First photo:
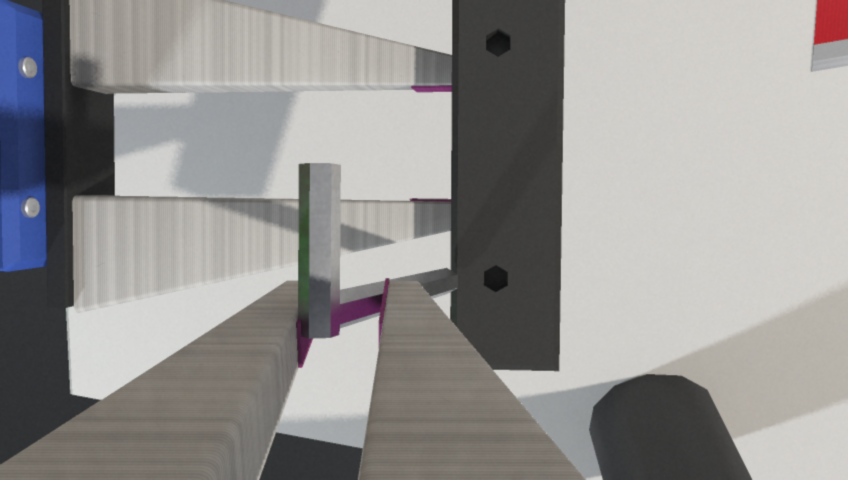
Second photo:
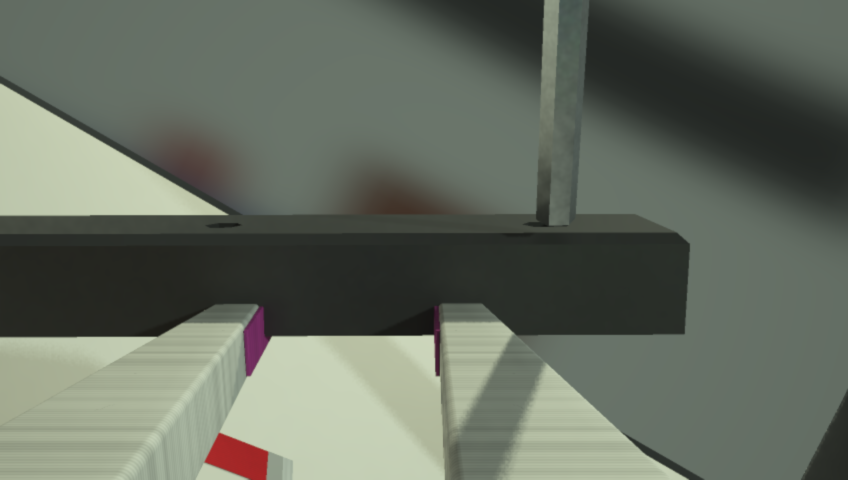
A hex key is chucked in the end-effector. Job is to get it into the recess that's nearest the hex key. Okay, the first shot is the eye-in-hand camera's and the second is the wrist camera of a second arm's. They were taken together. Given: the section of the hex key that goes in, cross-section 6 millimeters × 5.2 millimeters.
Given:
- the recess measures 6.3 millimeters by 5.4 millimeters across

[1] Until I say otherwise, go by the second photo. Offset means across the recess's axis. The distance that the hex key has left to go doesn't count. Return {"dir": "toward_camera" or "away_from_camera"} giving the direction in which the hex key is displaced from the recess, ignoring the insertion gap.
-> {"dir": "toward_camera"}

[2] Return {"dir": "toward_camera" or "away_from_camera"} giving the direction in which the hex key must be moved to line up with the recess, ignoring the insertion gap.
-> {"dir": "away_from_camera"}

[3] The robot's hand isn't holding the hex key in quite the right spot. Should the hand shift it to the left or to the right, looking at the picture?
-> It should shift it to the left.

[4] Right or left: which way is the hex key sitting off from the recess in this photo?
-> right

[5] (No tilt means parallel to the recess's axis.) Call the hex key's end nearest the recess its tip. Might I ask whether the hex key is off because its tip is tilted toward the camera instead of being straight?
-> No
